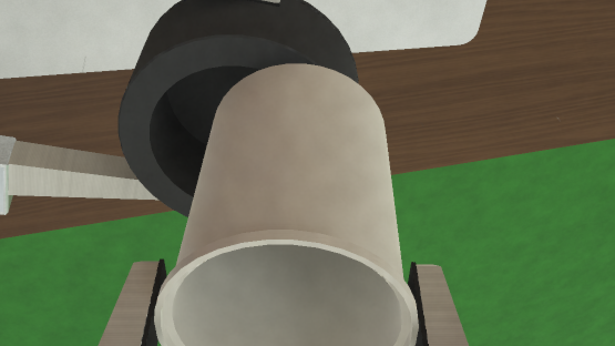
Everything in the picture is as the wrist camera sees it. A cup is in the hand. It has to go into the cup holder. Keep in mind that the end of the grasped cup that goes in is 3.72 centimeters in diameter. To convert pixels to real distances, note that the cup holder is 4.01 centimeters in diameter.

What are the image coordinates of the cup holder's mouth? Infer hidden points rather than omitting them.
(240, 144)
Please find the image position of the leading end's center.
(299, 138)
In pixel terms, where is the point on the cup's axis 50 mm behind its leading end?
(287, 323)
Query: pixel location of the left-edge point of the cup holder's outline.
(149, 133)
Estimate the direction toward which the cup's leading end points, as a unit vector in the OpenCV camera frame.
[0.01, -0.65, 0.76]
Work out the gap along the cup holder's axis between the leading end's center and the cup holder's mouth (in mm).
3 mm
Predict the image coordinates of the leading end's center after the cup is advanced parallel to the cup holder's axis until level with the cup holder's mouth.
(299, 130)
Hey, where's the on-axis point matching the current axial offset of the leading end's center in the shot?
(238, 152)
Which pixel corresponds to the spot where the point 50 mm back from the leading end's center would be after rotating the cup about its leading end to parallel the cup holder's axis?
(287, 322)
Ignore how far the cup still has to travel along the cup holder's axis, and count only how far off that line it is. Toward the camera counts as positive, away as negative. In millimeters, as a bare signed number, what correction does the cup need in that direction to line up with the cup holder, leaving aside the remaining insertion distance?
-6
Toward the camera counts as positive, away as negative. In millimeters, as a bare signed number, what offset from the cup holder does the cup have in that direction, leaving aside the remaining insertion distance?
6
